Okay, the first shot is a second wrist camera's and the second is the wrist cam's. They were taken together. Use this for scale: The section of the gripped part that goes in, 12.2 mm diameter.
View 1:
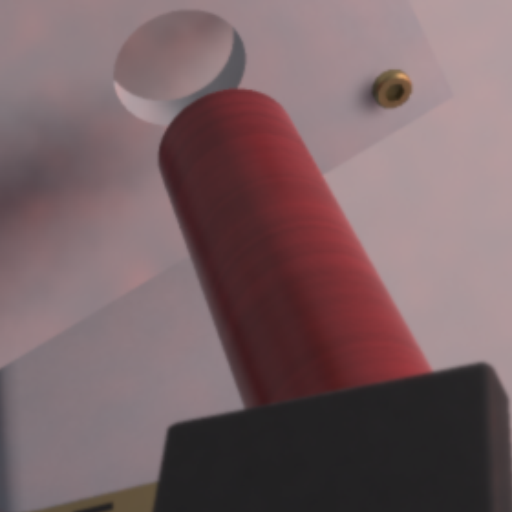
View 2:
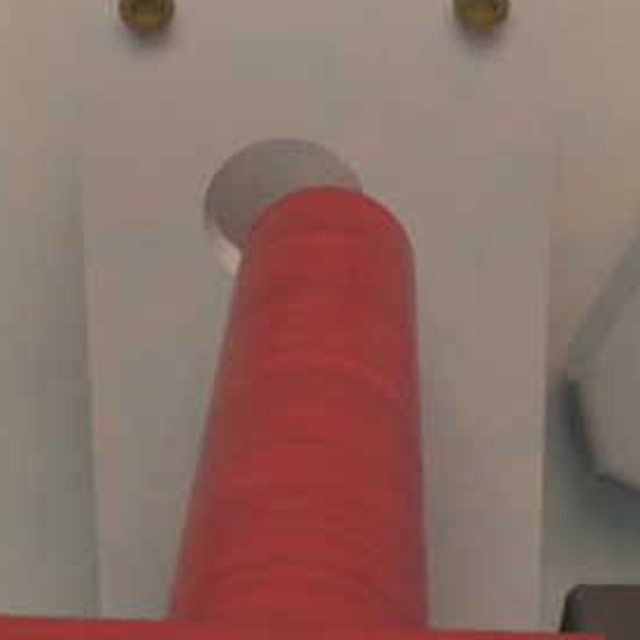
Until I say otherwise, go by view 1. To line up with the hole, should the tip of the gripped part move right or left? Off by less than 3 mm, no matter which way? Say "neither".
neither
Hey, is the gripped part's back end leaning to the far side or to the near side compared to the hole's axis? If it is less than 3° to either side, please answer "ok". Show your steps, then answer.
If it were straight, the gripped part would be seen about 37° from end-on
It's seen about 35° from end-on
Its back end leans 37 - 35 = 2° to the near side, so its leading end points to the far side
Answer: ok
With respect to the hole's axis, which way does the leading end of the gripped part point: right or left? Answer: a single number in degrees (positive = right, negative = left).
0
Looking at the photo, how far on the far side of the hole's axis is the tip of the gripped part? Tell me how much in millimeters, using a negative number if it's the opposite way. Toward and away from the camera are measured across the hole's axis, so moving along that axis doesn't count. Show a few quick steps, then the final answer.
View 1: leading end at [227, 149], hole at [181, 68]
View 2: leading end at [327, 268], hole at [285, 215]
Let g be the gap along the axis, d the offset away from view 1's camera, and s the offset to the right in view 1
s ≈ 0.7 mm
In view 1 it looks 8.2 mm out along the axis: 0.54 g + 0.84 d = 8.2
In view 2 it looks 3.1 mm across the axis (right is positive): 1.0 d + 0.06 s = 3.1
Solving: g = 10.4 mm, d = 3.1 mm
Answer: 3.1
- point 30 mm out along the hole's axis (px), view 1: [273, 271]
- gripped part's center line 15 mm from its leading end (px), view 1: [273, 249]
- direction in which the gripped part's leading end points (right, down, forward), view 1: [-0.37, -0.41, 0.83]
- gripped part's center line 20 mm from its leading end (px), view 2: [314, 415]
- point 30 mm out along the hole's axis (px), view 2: [277, 417]
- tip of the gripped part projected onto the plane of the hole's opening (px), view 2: [326, 210]
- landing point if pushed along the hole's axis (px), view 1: [199, 89]
